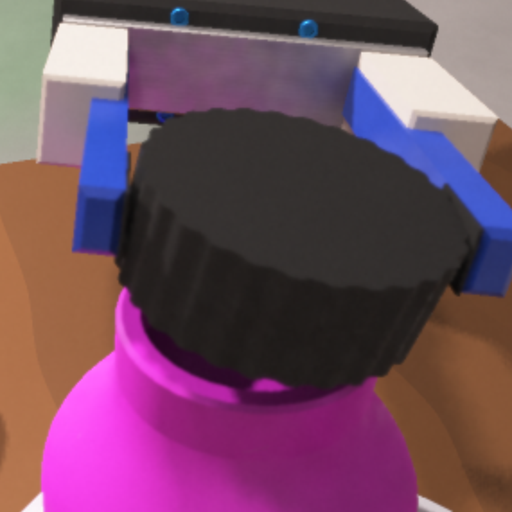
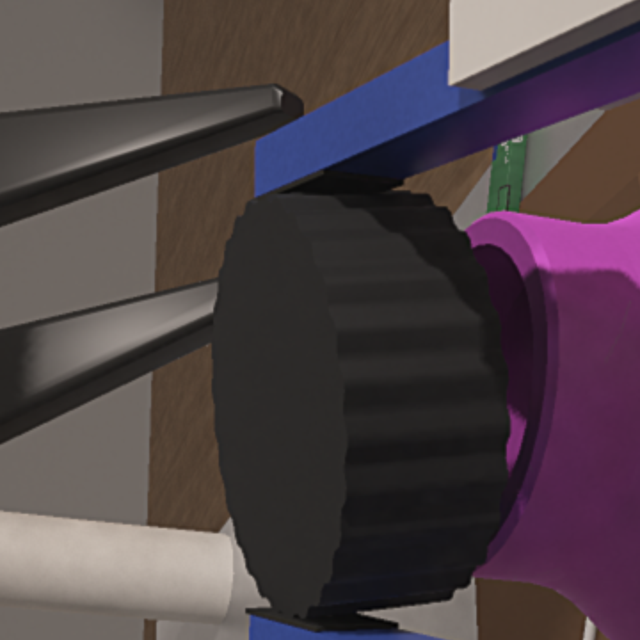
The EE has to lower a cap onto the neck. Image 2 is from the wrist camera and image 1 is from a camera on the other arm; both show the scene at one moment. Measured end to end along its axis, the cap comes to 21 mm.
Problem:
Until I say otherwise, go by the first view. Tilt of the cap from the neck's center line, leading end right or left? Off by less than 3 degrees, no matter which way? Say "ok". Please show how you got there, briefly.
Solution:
Leading end at [263, 282]
20 mm back along its center line: [300, 190]
If it were straight, that would be at [279, 190]
The difference has a component of 21.4 px right
At about 6.02 px/mm, that's 21.4 / 6.02 = 3.6 mm
Its back end leans asin(3.6 / 20) = 10° that way, so its leading end points left
Answer: Left
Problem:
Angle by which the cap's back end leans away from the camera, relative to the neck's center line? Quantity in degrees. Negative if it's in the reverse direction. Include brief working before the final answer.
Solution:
If it were straight, the cap would be seen about 53° from end-on
It's seen about 57° from end-on
Its back end leans 57 - 53 = 4° away from the camera, so its leading end points toward the camera
Answer: 4
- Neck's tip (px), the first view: [249, 314]
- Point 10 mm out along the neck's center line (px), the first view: [255, 272]
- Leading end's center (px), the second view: [409, 399]
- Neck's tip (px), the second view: [461, 393]
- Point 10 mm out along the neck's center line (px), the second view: [395, 384]
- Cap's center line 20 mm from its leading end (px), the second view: [272, 409]
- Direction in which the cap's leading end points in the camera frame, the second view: [0.96, -0.08, 0.26]
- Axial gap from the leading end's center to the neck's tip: 7.7 mm
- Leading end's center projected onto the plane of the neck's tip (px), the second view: [460, 405]
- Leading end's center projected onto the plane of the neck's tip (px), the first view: [258, 314]
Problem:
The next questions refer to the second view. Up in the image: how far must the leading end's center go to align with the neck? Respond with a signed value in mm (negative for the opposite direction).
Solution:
1.7
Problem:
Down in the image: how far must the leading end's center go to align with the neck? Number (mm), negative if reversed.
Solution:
-1.7
